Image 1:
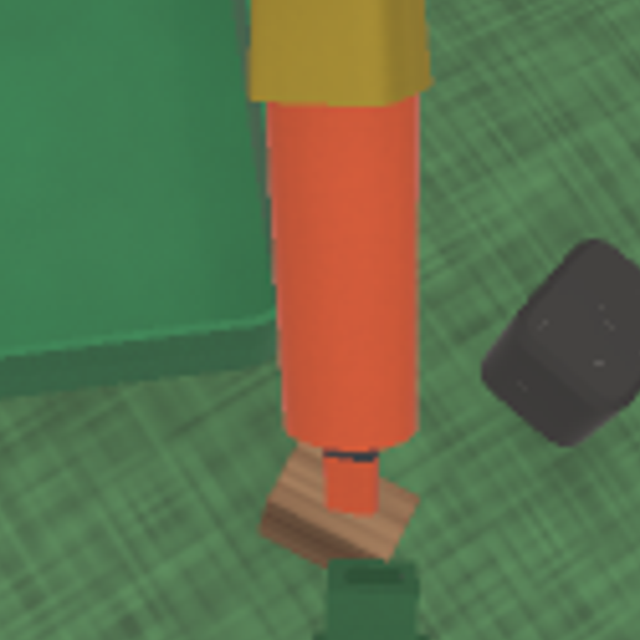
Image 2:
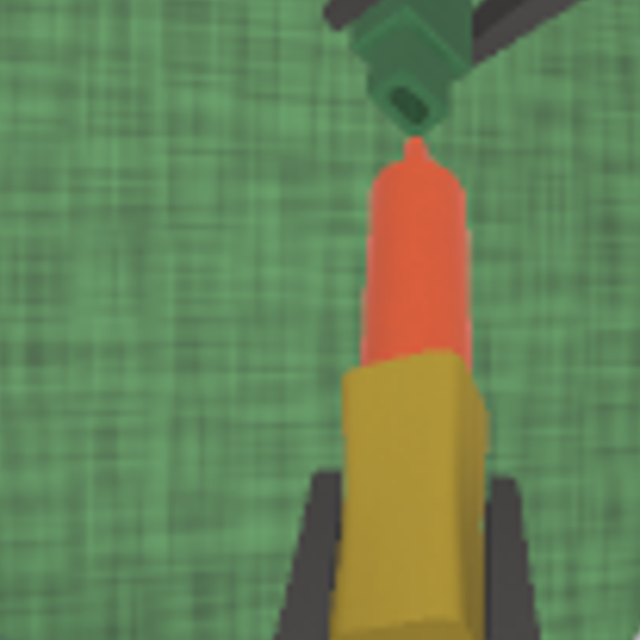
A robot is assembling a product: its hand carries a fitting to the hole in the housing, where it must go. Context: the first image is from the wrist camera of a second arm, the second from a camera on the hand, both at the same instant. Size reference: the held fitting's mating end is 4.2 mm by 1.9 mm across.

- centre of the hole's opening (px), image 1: (373, 576)
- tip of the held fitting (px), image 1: (352, 507)
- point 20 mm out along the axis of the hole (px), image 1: (379, 345)
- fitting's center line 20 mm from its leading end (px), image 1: (345, 261)
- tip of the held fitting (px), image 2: (419, 153)
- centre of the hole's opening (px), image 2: (408, 105)
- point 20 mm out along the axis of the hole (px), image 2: (401, 231)
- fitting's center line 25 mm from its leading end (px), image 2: (416, 337)
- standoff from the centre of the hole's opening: 6.3 mm
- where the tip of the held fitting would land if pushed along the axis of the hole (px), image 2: (420, 116)
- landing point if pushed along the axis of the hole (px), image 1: (350, 575)
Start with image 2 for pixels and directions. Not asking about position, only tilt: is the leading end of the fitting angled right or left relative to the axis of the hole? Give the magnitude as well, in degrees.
1° left
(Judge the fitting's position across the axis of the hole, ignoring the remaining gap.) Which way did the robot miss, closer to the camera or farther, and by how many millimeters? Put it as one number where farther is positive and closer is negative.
+1.3 mm
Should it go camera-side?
Yes.
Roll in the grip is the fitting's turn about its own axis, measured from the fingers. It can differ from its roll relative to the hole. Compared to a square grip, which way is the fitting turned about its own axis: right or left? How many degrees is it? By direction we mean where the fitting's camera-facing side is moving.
Can't tell exactly from this view: probably between 41° left and 12° left. A closer look or another angle would help.
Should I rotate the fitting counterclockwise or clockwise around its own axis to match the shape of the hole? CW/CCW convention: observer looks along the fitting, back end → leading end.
counterclockwise
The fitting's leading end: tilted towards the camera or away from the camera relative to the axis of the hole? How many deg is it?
2° towards
